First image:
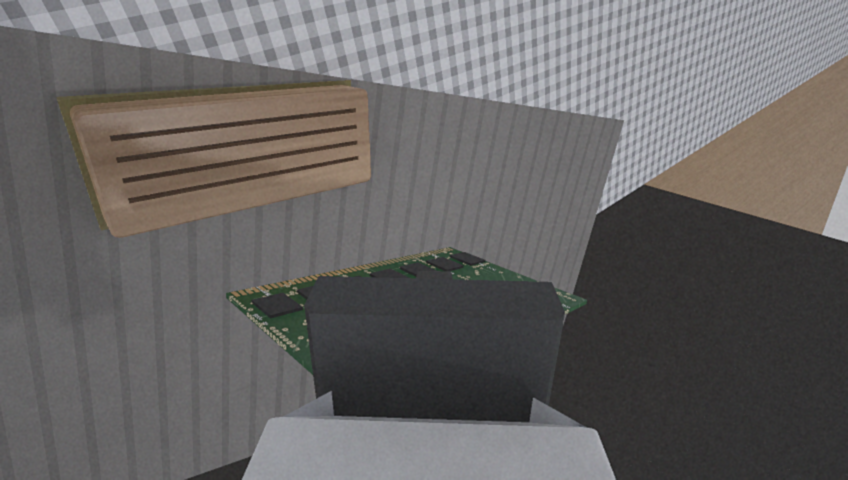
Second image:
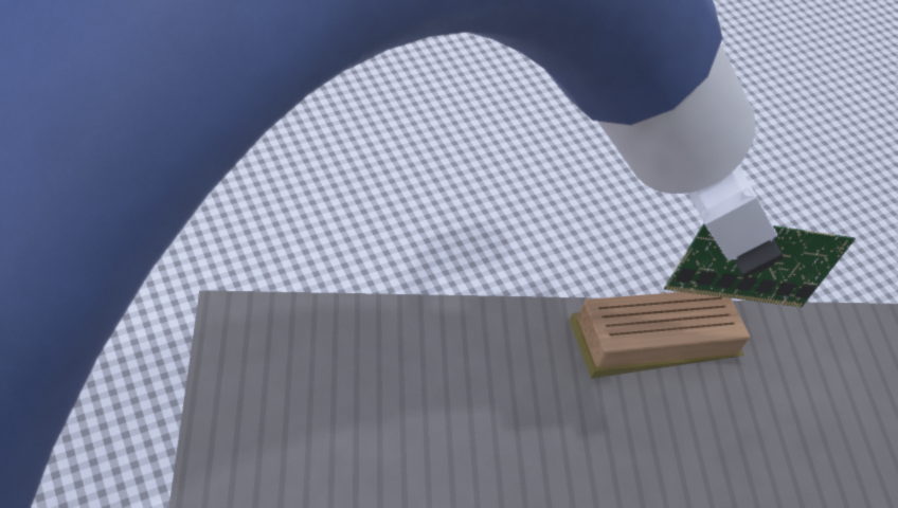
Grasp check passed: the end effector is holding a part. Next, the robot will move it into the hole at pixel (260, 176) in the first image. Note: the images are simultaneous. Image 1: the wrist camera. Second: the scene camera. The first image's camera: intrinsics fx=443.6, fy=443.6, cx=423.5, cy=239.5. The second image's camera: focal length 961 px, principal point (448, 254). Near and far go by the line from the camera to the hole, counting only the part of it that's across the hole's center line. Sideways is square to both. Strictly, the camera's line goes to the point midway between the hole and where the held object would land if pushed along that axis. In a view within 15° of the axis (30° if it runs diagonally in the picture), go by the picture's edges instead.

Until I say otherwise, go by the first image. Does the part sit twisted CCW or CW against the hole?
It sits twisted 10.3° CW.

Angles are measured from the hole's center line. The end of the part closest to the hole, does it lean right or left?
It leans left.

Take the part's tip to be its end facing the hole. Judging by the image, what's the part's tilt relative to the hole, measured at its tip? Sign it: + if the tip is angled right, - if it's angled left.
-4.8°

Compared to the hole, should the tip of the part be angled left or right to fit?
Right.

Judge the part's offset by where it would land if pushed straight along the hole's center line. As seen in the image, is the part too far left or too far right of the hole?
Too far right

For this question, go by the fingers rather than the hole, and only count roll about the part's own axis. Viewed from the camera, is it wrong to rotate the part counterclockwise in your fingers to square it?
No

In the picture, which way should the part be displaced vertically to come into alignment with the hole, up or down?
Up

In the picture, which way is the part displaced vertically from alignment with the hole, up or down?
Down

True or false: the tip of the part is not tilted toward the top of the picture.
True

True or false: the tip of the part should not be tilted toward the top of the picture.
False

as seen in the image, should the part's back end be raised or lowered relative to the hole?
it should be lowered.
